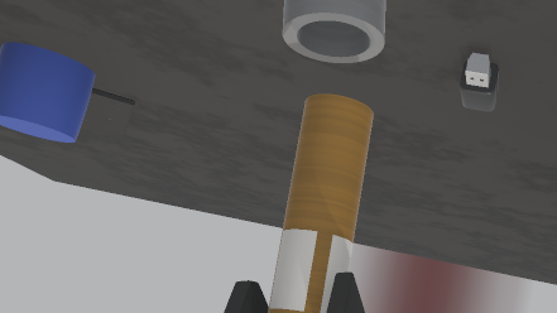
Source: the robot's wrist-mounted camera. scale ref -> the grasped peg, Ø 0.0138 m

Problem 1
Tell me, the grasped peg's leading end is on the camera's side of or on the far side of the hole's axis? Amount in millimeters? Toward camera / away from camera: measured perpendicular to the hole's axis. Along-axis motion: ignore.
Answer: far side, 4.8 mm

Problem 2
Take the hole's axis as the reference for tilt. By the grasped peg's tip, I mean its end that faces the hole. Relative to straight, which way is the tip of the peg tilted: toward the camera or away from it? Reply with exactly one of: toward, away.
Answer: toward
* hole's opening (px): (334, 39)
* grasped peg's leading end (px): (339, 108)
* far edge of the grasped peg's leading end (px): (339, 120)
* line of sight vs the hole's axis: 62°
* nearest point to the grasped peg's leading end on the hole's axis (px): (331, 98)
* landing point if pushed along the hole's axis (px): (341, 52)
